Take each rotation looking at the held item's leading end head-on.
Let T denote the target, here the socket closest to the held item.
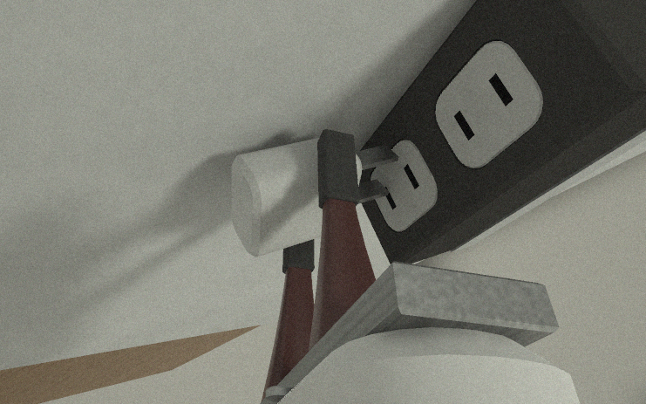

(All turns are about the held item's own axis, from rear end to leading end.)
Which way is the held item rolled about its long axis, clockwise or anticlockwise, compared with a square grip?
Clockwise

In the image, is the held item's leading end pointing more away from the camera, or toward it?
Away

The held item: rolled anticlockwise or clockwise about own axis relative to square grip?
Clockwise
